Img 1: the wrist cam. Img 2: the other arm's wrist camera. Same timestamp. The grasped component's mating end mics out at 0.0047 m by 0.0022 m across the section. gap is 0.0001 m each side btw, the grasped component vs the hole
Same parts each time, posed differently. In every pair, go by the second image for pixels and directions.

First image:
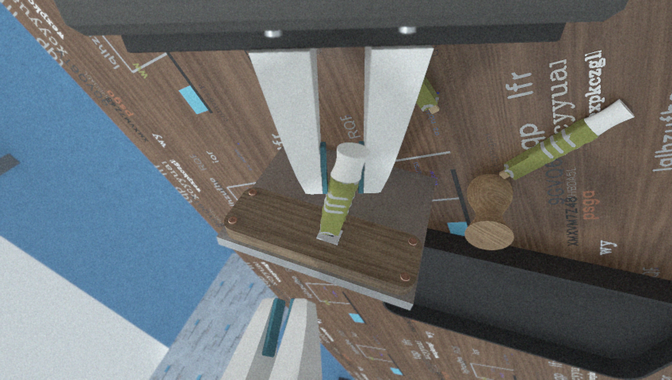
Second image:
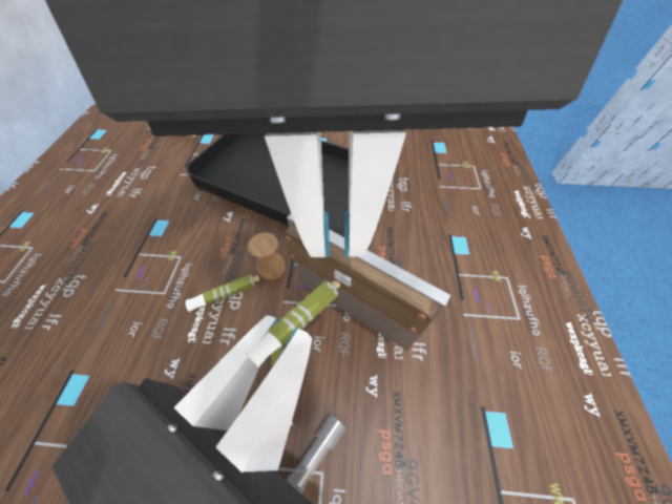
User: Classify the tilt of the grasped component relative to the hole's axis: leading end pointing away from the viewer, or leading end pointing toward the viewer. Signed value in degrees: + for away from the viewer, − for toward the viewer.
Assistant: +4

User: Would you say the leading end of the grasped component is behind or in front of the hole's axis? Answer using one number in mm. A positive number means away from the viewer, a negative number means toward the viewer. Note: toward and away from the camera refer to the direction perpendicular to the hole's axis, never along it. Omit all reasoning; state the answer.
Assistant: -3.3
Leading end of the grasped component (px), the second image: (337, 282)
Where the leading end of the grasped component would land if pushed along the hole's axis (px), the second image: (342, 276)
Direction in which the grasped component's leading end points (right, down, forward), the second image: [0.68, -0.55, 0.49]

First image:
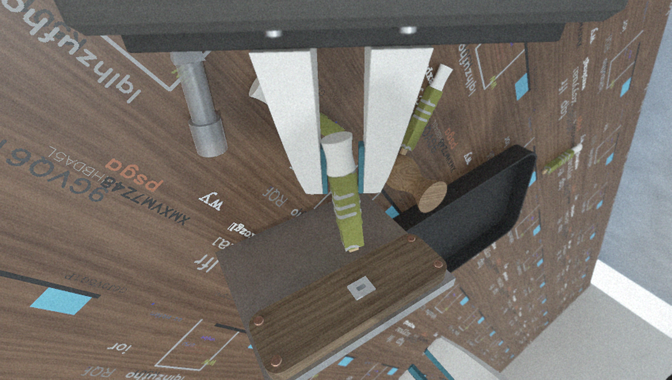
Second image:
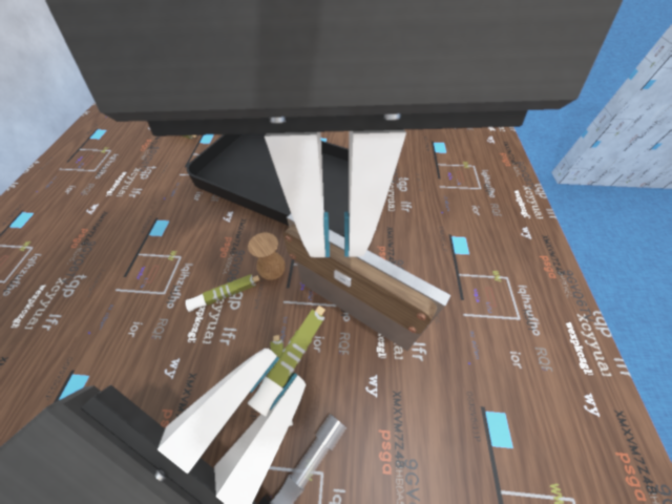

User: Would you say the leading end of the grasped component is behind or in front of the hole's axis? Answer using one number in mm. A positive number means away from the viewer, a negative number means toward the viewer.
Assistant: +8.2
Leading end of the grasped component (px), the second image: (321, 308)
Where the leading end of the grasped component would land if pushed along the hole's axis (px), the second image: (340, 283)
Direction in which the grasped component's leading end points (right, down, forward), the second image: [0.51, -0.72, 0.47]
